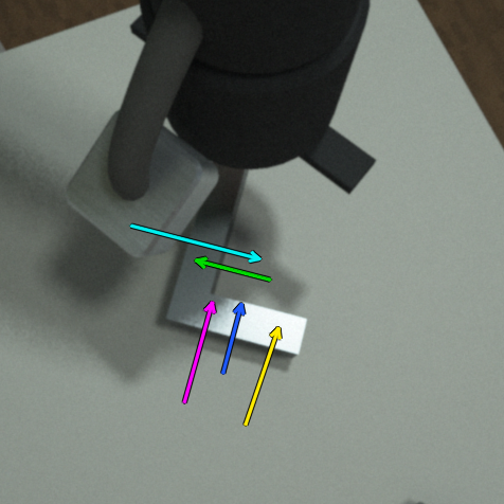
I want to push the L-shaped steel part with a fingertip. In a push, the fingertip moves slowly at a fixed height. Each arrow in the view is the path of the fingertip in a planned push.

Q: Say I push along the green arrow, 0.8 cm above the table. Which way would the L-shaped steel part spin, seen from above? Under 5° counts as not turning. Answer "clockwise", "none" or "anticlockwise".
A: none
